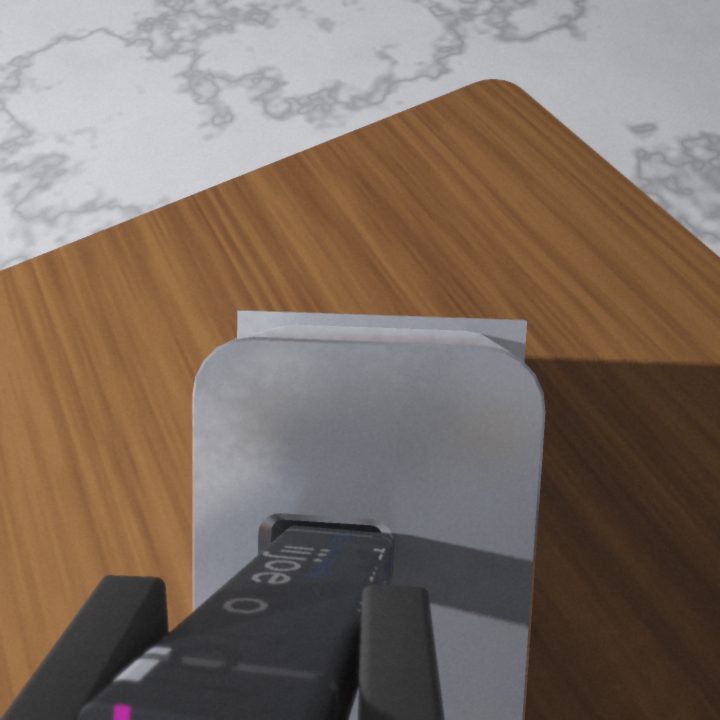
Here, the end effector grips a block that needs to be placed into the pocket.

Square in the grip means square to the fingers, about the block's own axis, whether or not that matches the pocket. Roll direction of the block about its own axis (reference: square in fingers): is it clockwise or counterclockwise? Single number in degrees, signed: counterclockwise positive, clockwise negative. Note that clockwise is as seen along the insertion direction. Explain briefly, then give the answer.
Across its tip, its midline runs from [285, 549] to [393, 559]
Square in the fingers, that would run from [285, 550] to [393, 558]
So it's rolled about 1° clockwise
Answer: -1
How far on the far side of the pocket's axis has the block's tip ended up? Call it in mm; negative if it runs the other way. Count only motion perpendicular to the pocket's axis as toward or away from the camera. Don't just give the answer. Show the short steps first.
Tip at [338, 554], pocket at [324, 553]
Gap along the axis ≈ 2.5 mm
Pushed straight in, it lands at [340, 548]
Its miss has a component of 9.3 px toward the camera
Scale that way ≈ 5.15 px/mm
Offset = 9.3 / 5.15 = 1.8 mm
Answer: -1.8
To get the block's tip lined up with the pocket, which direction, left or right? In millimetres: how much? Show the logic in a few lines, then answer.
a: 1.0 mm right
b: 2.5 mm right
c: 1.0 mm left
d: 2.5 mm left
Tip at [338, 554], pocket at [324, 553]
Gap along the axis ≈ 2.5 mm
Pushed straight in, it lands at [340, 548]
Its miss has a component of 13.4 px right
Scale that way ≈ 5.44 px/mm
Offset = 13.4 / 5.44 = 2.5 mm
Answer: d
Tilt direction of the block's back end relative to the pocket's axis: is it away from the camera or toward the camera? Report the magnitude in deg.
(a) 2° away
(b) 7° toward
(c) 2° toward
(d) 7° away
b
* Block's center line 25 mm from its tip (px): [305, 603]
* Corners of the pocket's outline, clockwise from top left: [269, 522], [382, 530], [380, 584], [268, 576]
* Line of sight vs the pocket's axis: 25°
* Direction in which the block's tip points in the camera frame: [0.15, 0.04, 0.99]
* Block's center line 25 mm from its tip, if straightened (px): [316, 631]
